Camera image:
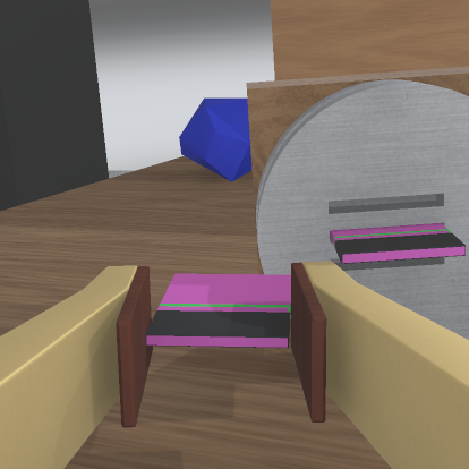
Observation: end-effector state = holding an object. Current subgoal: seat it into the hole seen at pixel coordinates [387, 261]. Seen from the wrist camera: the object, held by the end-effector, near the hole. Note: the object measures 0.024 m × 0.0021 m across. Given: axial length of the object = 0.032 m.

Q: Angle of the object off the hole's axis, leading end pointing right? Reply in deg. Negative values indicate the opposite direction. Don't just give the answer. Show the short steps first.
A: Leading end at (233, 278)
30 mm back along its center line: (217, 336)
If it were straight, that would be at (231, 327)
The difference has a component of 15.7 px left
At about 5.89 px/mm, that's 15.7 / 5.89 = 2.7 mm
Its tail end leans asin(2.7 / 30) = 5° that way, so its leading end points right
So: +5
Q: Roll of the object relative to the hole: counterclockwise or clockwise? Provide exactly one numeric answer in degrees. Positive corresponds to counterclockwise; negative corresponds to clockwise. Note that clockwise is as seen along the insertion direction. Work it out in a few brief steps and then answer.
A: Across its leading end, its midline runs from (175, 278) to (292, 279)
Matched to the hole, that would run from (175, 281) to (292, 276)
So it's rolled about 3° clockwise
So: -3
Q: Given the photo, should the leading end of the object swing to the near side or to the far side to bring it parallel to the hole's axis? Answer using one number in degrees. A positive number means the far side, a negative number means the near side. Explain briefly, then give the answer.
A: Leading end at (233, 278)
30 mm back along its center line: (217, 336)
If it were straight, that would be at (231, 327)
The difference has a component of 5.0 px to the far side
At about 5.65 px/mm, that's 5.0 / 5.65 = 0.9 mm
Its tail end leans asin(0.9 / 30) = 2° that way, so its leading end points to the near side
So: +2
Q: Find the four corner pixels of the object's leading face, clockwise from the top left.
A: (175, 273), (292, 274), (292, 284), (175, 283)
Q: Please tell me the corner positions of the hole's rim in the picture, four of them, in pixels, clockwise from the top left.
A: (330, 259), (444, 251), (444, 264), (331, 271)
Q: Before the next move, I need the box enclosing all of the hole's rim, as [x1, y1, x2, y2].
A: [330, 251, 444, 271]
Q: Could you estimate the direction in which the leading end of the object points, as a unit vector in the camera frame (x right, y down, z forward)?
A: [0.09, -0.31, 0.95]
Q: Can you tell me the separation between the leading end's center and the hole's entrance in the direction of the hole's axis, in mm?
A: 13.3 mm
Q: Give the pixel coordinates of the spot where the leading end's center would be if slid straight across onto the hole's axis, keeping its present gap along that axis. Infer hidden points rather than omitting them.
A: (398, 278)
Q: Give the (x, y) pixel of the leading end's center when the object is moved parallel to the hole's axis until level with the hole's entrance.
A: (234, 262)
